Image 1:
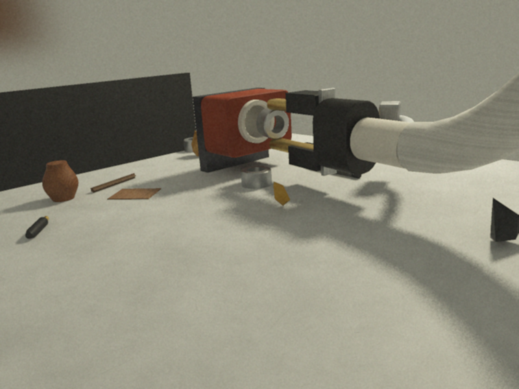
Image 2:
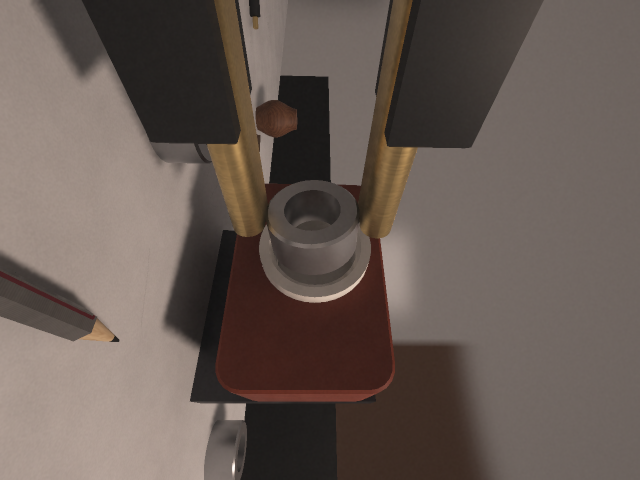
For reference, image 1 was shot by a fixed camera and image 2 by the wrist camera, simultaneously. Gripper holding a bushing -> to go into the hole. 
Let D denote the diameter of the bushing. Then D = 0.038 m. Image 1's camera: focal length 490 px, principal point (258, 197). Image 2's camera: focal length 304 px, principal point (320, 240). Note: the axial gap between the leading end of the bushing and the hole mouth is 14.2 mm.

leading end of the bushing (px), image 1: (268, 122)
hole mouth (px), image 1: (258, 121)
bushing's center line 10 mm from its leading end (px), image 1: (273, 123)
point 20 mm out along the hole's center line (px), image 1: (268, 122)
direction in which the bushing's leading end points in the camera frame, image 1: [-0.53, -0.27, 0.81]
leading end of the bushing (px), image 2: (314, 239)
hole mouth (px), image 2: (315, 244)
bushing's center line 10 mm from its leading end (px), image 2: (313, 224)
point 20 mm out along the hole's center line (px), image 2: (315, 221)
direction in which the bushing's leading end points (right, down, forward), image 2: [0.03, 0.63, 0.78]
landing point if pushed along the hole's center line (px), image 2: (314, 254)
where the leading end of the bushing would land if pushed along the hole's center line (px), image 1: (261, 121)
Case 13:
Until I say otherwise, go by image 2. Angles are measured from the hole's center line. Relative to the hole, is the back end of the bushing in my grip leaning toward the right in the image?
No
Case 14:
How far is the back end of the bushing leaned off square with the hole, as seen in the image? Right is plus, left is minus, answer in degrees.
-3°
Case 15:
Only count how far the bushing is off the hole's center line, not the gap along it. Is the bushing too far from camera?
No
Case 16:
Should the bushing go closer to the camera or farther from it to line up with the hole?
Farther
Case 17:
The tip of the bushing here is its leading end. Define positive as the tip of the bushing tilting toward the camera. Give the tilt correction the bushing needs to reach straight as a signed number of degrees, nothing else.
-8
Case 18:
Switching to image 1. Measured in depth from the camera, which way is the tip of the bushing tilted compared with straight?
Away from the camera
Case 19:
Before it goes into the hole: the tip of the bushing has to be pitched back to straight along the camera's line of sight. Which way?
Toward the lens
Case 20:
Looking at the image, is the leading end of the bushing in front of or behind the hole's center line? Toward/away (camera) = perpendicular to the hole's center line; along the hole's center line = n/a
behind
